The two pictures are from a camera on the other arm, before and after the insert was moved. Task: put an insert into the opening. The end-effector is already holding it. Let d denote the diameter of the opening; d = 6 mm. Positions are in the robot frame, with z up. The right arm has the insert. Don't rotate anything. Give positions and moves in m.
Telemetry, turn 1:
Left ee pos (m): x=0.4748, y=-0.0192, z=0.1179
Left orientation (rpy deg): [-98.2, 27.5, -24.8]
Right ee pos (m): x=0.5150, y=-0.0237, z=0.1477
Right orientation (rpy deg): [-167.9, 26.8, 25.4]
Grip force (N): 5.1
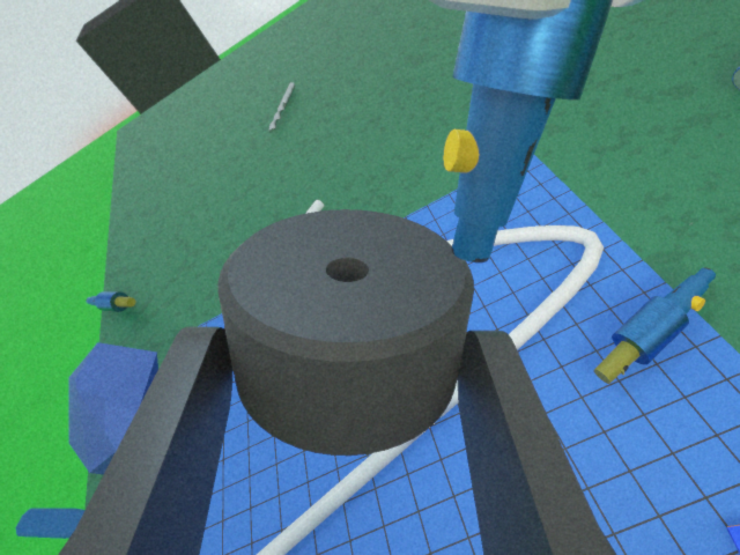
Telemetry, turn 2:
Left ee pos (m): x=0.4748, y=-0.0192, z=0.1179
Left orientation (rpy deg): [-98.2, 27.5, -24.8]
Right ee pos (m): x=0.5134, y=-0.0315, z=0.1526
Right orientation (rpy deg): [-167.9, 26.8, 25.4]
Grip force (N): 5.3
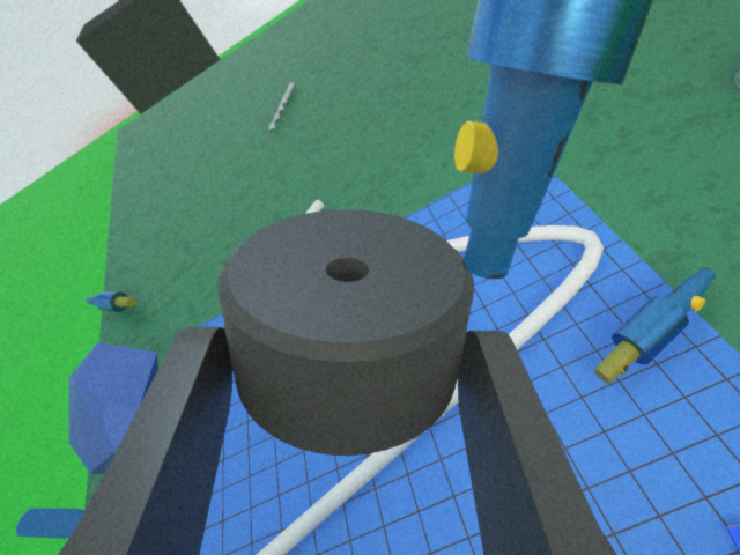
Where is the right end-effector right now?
x=0.5134, y=-0.0315, z=0.1526
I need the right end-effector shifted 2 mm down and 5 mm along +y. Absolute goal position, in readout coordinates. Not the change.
x=0.5134, y=-0.0265, z=0.1506
